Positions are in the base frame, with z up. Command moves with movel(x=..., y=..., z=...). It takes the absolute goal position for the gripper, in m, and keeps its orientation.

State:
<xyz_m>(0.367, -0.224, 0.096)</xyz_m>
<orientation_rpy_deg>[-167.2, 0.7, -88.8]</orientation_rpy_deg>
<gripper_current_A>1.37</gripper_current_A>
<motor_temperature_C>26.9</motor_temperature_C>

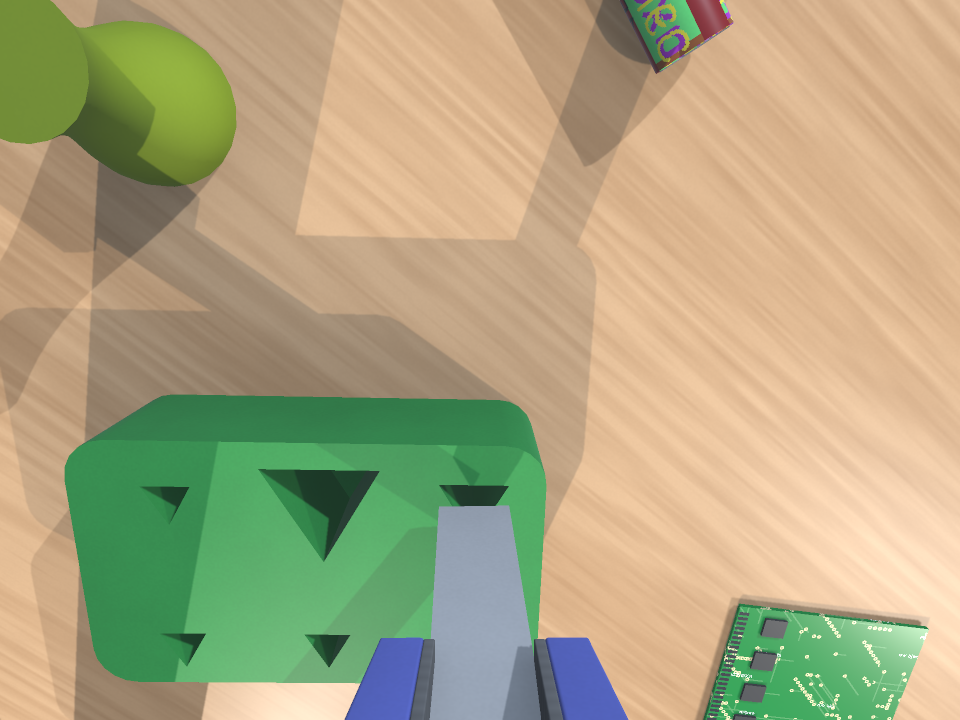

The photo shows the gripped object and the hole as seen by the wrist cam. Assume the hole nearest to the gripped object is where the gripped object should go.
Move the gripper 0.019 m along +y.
movel(x=0.367, y=-0.205, z=0.096)
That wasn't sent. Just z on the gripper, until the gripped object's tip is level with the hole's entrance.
movel(x=0.367, y=-0.224, z=0.090)
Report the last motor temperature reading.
26.9 C
